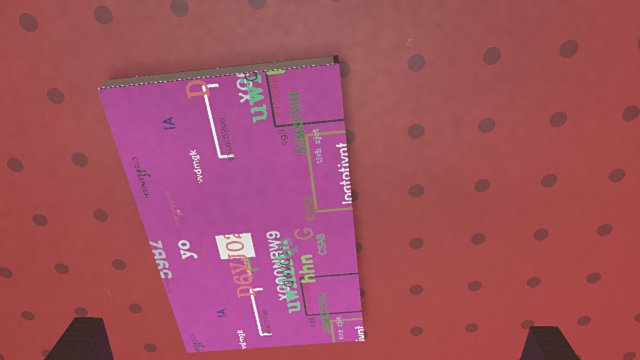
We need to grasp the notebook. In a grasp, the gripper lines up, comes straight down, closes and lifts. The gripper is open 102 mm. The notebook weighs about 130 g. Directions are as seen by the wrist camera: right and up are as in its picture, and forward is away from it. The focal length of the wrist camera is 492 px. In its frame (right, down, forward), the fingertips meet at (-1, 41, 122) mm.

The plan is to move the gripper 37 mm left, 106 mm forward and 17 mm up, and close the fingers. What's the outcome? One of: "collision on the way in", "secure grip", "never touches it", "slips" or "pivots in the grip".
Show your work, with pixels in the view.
Open fingertips: (126, 229) and (347, 233)
Their height above the table: 7 mm
Way in: a finger hits the notebook at (349, 224).
Answer: collision on the way in
